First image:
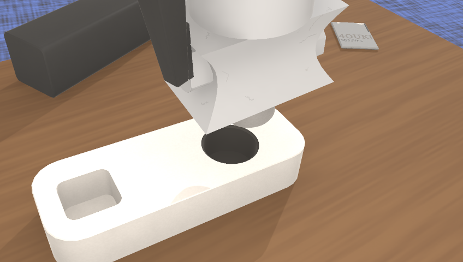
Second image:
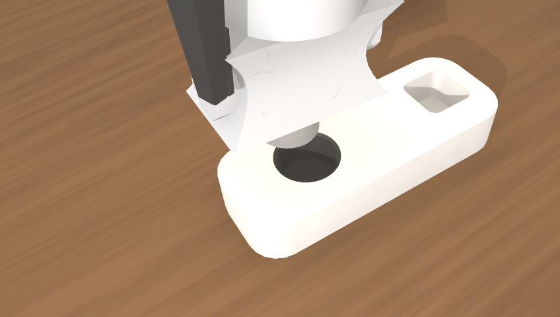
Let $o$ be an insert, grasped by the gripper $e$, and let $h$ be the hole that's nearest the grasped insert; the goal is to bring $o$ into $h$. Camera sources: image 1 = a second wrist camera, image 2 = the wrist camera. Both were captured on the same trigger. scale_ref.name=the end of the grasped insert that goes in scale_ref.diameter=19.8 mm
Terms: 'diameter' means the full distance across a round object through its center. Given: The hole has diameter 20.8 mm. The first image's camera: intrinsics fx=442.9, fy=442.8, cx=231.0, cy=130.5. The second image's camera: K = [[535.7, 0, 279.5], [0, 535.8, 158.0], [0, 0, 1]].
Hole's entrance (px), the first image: (230, 143)
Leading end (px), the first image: (247, 109)
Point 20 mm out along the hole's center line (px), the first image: (233, 102)
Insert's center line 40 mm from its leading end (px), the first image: (250, 12)
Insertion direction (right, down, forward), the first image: [-0.06, 0.76, 0.65]
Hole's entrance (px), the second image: (306, 155)
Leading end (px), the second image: (286, 127)
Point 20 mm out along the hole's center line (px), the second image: (304, 112)
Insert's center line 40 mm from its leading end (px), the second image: (287, 9)
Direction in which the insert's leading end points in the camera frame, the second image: [0.01, 0.71, 0.71]
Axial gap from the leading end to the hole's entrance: 15.6 mm
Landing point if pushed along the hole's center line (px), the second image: (290, 160)
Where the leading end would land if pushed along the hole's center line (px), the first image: (244, 141)
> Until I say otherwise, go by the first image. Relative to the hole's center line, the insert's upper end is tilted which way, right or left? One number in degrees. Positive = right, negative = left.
-4
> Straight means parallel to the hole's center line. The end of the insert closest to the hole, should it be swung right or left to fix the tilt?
It should be swung left.
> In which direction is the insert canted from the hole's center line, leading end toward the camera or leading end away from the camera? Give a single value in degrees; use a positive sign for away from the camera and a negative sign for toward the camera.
5
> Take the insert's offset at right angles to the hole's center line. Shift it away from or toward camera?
Toward
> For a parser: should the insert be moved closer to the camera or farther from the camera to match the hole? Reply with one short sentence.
It should be moved closer to the camera.
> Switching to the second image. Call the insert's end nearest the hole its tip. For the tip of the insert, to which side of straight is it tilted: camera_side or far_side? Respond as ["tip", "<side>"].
["tip", "camera_side"]
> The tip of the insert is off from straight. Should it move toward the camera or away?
away
